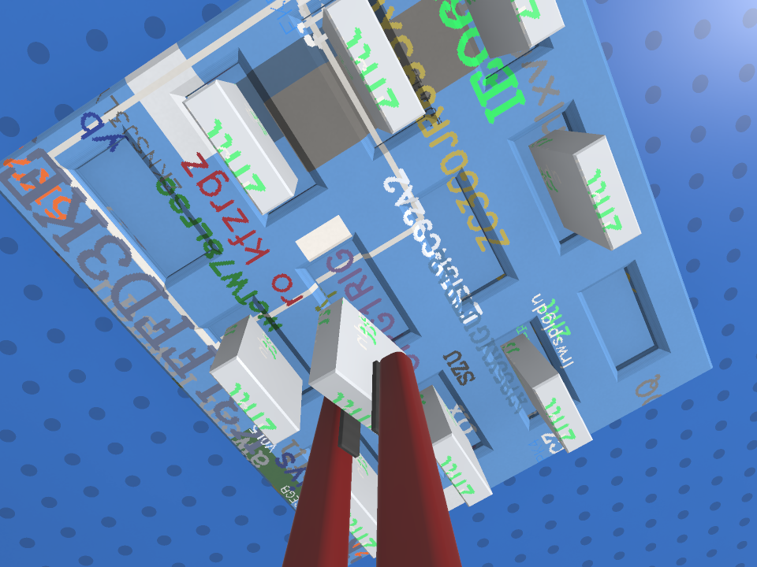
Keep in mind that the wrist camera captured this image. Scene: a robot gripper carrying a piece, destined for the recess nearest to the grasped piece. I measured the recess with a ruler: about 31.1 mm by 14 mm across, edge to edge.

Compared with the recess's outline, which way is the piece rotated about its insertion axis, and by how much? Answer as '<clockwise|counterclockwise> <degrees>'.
counterclockwise 9.4
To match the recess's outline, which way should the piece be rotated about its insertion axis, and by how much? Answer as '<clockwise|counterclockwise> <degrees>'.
clockwise 9.4
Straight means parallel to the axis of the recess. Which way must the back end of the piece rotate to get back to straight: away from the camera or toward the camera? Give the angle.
Toward the camera, 16.2°
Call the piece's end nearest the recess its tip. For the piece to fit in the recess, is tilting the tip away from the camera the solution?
Yes
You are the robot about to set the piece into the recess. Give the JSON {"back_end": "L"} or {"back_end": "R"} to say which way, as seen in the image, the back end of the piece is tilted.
{"back_end": "L"}
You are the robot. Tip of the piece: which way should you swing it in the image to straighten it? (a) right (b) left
b
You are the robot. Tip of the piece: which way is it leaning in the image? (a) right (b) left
a
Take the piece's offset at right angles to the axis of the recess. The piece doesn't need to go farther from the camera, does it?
No, it doesn't.
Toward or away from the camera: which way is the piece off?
Away from the camera
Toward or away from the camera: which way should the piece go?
Toward the camera
